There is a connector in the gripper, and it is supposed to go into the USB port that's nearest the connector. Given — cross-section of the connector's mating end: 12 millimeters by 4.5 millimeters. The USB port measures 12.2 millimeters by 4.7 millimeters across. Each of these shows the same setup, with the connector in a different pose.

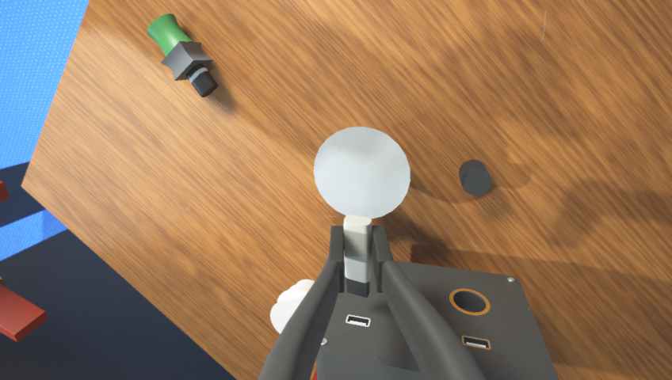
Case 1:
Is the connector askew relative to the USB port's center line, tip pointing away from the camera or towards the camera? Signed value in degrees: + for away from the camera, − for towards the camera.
+5
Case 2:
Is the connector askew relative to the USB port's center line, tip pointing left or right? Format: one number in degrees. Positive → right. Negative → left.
0
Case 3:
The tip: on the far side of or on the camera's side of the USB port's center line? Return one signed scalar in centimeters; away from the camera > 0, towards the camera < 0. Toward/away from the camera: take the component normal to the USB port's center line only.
0.00
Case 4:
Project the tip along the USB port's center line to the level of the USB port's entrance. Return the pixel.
[358, 320]

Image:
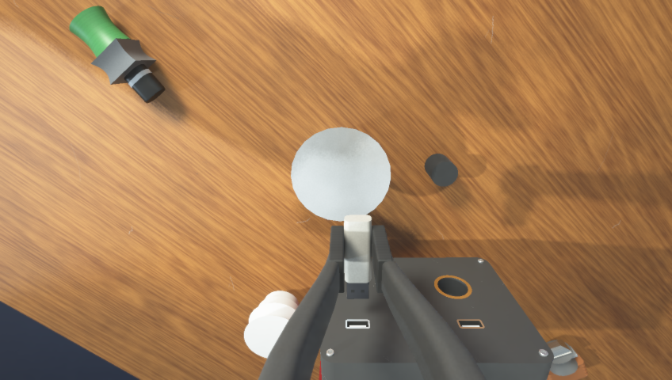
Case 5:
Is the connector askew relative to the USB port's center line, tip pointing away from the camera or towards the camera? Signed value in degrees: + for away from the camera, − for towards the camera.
0
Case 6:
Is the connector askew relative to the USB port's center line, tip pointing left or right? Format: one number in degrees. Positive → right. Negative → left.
0
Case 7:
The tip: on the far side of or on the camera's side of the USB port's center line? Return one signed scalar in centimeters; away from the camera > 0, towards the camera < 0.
0.00
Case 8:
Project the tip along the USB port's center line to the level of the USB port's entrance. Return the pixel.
[357, 324]

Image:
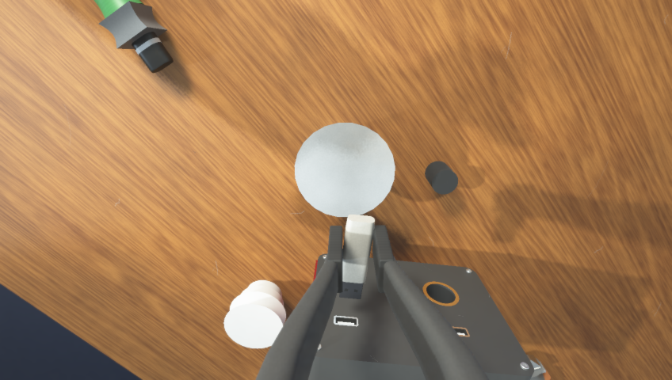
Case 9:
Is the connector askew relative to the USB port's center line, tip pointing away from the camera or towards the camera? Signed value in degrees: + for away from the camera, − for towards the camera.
0
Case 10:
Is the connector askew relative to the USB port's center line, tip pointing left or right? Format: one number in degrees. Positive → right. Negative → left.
0
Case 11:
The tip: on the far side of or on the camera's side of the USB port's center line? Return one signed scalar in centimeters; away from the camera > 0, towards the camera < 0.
+0.01
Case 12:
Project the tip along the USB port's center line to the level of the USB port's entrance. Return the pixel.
[346, 320]

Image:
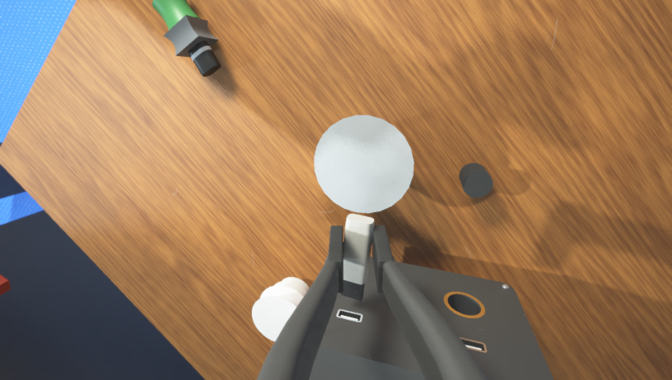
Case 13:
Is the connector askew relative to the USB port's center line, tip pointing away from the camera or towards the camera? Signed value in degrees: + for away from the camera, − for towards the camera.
+3
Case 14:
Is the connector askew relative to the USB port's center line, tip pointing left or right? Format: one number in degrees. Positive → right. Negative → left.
0
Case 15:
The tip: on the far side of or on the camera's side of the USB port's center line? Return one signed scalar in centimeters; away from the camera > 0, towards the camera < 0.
+0.33
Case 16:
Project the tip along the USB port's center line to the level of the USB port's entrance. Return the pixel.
[350, 311]

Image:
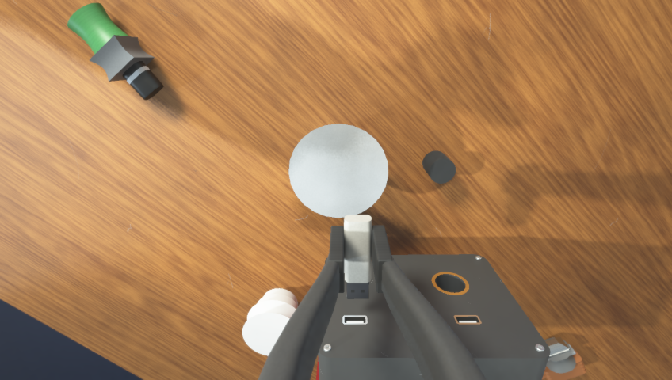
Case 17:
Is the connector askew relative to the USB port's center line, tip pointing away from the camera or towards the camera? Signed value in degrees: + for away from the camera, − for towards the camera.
0
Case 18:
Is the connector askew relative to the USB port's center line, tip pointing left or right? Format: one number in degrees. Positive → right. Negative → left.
0
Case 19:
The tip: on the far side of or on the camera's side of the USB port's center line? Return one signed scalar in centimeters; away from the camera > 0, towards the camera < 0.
-0.12
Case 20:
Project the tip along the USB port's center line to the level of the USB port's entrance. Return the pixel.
[357, 321]

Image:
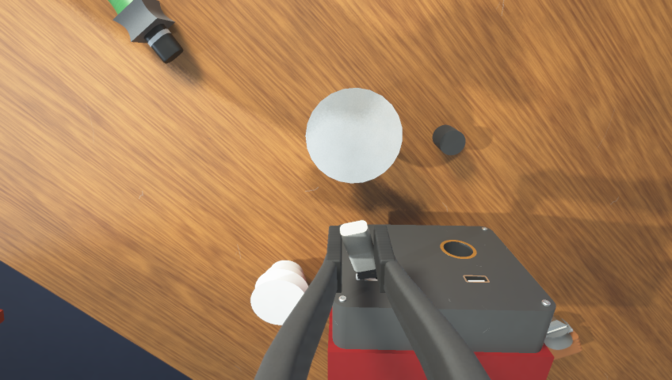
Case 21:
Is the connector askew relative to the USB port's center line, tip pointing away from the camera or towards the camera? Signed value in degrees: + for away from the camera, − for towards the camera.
+26
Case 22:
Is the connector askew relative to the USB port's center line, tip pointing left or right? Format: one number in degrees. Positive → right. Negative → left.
+11
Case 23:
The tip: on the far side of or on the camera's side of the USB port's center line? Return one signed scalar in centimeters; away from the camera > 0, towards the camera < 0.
-0.12
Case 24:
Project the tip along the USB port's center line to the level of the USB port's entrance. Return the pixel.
[369, 278]

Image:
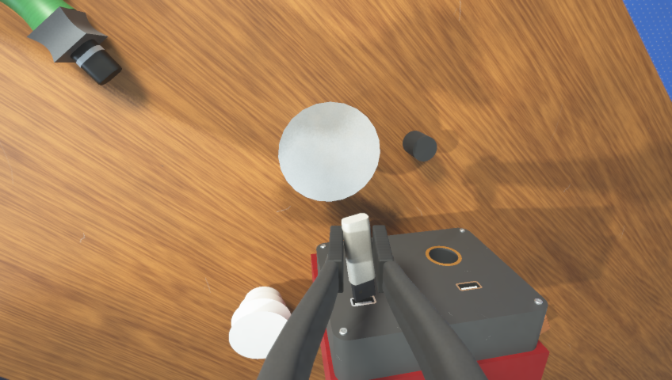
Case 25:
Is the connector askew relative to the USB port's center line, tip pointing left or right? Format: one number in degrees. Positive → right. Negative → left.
+6
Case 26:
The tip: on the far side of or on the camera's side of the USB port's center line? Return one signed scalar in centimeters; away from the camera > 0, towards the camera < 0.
-0.23
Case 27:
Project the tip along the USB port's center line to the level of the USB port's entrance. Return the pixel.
[364, 303]
